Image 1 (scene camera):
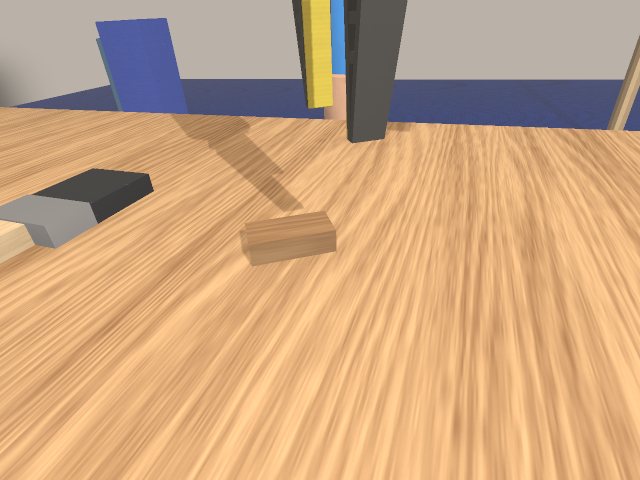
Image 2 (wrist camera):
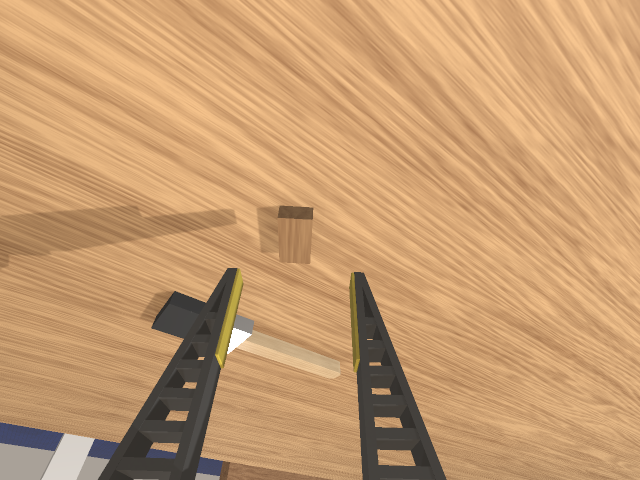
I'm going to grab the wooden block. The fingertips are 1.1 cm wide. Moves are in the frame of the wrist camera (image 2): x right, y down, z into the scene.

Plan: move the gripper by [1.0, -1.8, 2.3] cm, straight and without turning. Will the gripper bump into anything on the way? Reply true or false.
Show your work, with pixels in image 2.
Path of the gripper's tip: [296, 277] to [317, 239]
Height above the table: 5.7 cm to 2.8 cm
Nothing is in the way.
Answer: false
